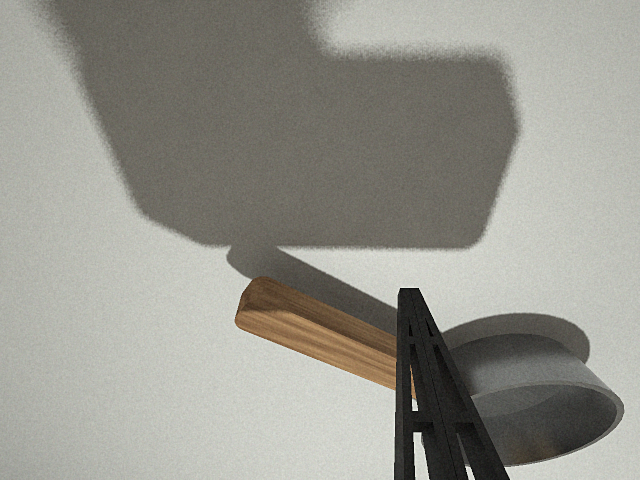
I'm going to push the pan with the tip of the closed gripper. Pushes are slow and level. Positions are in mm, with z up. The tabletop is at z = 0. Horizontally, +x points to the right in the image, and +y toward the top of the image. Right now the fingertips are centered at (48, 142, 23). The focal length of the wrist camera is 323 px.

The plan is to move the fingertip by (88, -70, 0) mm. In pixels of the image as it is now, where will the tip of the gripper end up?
(548, 383)

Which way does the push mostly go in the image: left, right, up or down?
right

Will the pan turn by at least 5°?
Yes
